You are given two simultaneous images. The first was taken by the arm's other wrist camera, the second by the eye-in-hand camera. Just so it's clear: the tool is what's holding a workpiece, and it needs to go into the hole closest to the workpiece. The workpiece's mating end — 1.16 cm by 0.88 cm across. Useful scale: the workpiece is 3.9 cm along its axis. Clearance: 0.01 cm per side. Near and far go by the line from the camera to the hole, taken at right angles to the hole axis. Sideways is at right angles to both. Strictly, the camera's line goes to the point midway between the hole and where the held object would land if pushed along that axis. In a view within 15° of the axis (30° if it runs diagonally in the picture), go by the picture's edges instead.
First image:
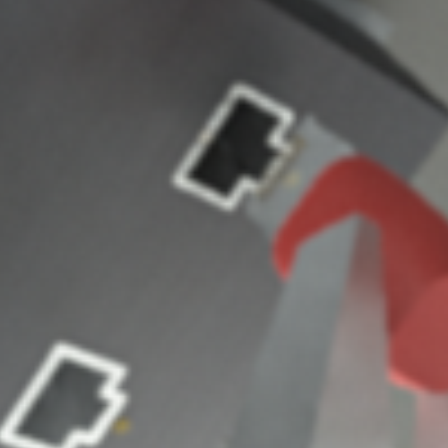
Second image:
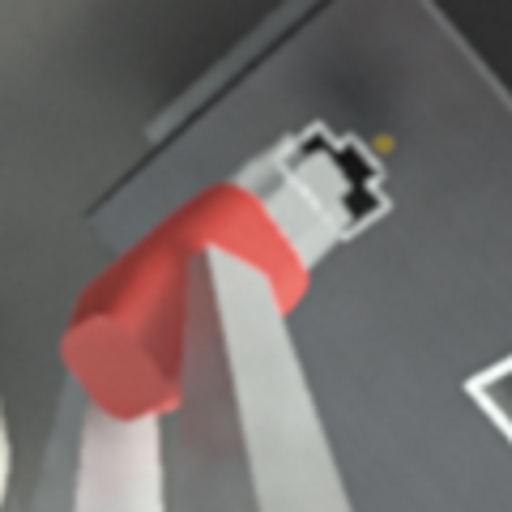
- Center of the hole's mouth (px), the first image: (233, 147)
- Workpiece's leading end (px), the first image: (296, 175)
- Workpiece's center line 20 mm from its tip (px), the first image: (366, 249)
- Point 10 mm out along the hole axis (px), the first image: (264, 188)
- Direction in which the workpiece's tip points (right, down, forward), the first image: [-0.40, -0.45, 0.80]
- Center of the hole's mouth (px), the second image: (331, 182)
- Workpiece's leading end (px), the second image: (302, 189)
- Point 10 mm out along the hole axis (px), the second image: (302, 220)
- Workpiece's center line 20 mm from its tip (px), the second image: (213, 274)
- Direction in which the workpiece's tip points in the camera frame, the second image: [0.51, -0.52, 0.69]
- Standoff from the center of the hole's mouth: 9.8 mm
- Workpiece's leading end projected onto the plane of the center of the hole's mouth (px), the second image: (331, 152)
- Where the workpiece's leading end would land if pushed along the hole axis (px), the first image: (265, 137)

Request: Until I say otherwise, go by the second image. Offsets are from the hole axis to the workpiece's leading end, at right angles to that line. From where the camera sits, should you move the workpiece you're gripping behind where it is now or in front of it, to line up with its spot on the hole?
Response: Behind

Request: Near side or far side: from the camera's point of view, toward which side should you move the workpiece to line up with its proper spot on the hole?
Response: Far side

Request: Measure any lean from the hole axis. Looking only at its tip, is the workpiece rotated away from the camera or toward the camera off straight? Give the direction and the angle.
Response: Toward the camera, 3.5°

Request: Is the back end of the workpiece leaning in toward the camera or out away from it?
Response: away

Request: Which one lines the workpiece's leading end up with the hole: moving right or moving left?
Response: Right

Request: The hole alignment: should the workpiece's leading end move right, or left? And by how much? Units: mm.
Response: 2.2 mm right

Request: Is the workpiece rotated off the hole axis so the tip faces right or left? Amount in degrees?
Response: 4.8° right

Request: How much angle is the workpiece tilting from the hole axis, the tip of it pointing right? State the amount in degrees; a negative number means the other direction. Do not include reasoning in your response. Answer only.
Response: 4.8
